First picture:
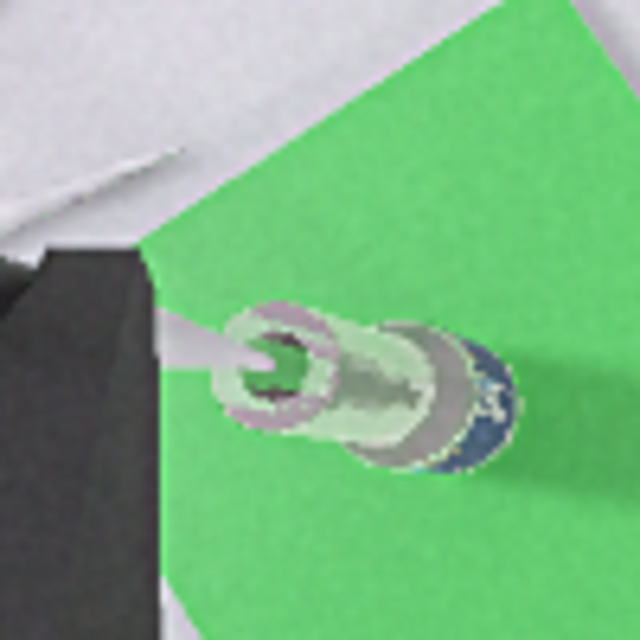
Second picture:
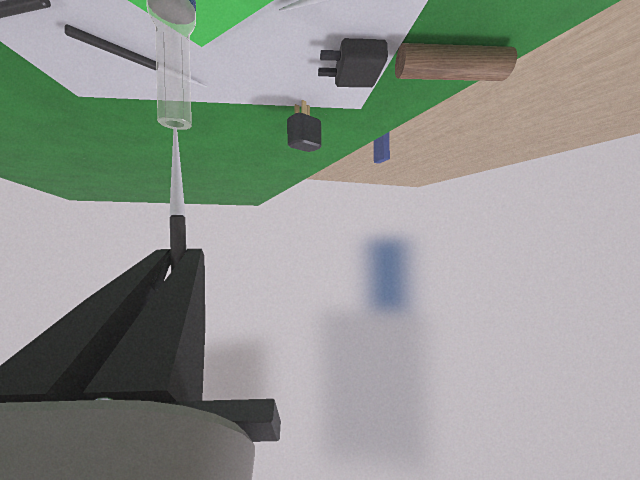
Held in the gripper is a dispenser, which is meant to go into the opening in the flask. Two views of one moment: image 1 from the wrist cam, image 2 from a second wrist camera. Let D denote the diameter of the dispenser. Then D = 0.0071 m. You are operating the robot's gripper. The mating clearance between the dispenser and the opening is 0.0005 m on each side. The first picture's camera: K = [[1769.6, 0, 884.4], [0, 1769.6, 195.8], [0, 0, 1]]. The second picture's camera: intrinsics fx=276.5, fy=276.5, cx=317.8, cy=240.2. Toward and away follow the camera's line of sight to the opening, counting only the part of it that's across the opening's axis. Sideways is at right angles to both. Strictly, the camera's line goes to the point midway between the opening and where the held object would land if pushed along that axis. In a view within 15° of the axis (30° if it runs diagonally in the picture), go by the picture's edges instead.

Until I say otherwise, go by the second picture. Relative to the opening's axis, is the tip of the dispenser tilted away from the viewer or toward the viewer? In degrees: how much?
0.0°
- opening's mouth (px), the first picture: (274, 366)
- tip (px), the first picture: (269, 363)
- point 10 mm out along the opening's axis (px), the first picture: (243, 359)
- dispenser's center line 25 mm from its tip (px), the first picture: (184, 344)
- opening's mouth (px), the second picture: (175, 124)
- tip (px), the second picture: (175, 127)
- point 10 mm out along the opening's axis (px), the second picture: (175, 144)
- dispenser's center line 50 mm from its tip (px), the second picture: (177, 228)
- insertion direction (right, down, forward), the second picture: [-0.02, -1.00, -0.01]
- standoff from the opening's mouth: 1.6 mm
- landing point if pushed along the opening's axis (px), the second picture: (175, 124)
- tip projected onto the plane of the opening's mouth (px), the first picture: (274, 364)
